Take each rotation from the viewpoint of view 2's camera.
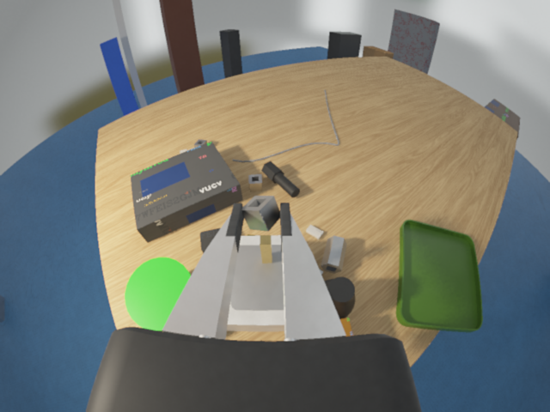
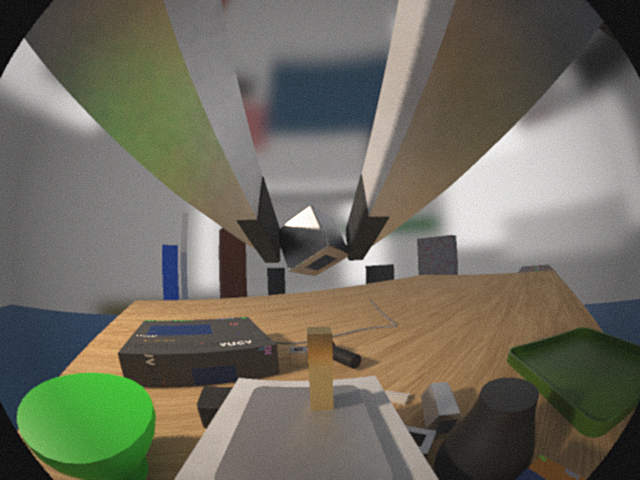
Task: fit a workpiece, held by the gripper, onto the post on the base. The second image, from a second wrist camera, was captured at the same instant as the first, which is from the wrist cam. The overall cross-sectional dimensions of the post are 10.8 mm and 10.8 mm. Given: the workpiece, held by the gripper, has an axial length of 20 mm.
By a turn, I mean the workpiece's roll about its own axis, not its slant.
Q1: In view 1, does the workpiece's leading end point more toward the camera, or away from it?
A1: Away
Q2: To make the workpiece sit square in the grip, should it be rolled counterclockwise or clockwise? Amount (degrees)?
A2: Clockwise, 34°
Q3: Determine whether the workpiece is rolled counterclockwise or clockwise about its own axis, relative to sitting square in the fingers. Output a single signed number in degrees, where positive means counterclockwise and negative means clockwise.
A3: 34
